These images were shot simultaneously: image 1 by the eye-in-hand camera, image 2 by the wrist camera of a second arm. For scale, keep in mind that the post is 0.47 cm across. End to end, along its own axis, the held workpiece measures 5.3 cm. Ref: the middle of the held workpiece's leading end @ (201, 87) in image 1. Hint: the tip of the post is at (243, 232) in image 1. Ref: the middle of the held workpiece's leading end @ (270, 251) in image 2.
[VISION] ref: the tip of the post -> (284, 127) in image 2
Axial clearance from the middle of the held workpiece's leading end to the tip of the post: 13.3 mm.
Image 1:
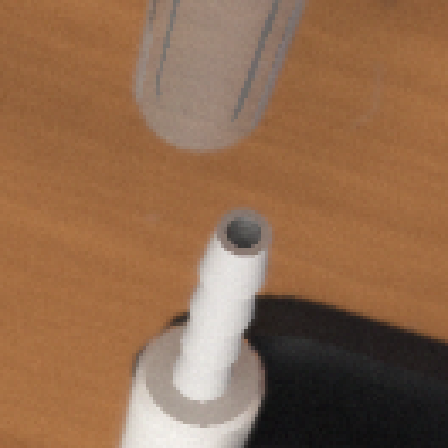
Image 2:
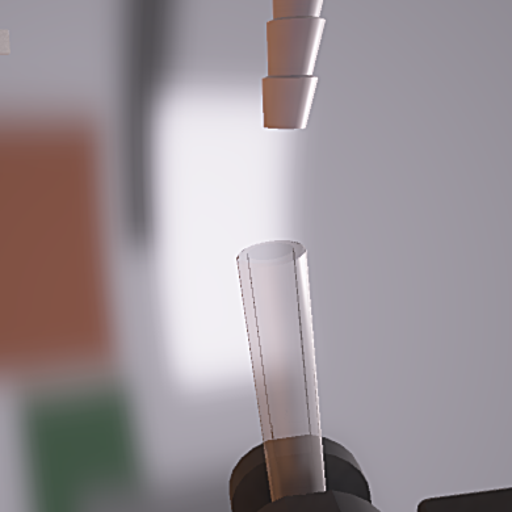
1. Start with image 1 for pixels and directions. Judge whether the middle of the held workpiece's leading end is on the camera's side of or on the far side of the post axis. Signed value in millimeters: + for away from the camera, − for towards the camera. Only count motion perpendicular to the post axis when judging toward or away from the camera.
-2
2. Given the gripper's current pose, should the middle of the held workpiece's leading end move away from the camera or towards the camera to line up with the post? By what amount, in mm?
Away, 2 mm
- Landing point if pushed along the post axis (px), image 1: (167, 246)
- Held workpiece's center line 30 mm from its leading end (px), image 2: (293, 455)
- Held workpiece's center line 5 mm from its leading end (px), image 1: (218, 28)
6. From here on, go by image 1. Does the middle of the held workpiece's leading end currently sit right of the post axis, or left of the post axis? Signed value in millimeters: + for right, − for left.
-5
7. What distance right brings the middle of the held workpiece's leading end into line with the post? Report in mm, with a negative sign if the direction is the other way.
5
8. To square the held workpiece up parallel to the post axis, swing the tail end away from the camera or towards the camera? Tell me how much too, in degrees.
Away, 11.3 deg
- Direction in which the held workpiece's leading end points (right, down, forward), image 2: [-0.22, -0.88, -0.42]
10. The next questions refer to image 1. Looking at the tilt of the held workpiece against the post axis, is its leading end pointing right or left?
Left
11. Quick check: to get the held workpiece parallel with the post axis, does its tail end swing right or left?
Left
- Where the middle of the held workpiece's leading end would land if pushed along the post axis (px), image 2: (283, 122)
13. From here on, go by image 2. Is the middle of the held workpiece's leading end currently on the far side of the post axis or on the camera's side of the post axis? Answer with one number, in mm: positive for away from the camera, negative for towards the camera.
5
